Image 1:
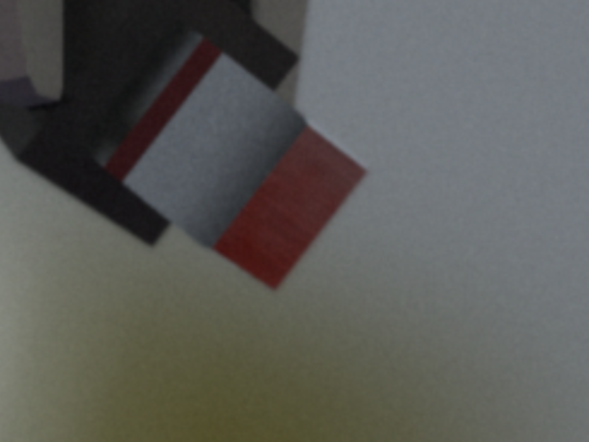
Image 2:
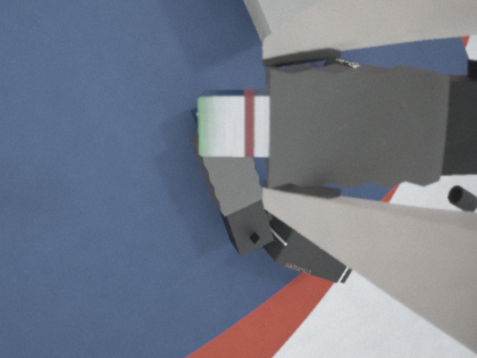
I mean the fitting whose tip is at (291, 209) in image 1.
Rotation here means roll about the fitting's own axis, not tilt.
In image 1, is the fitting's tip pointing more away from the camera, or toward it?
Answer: Toward
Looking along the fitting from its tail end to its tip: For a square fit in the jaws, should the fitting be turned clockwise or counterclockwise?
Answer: Clockwise
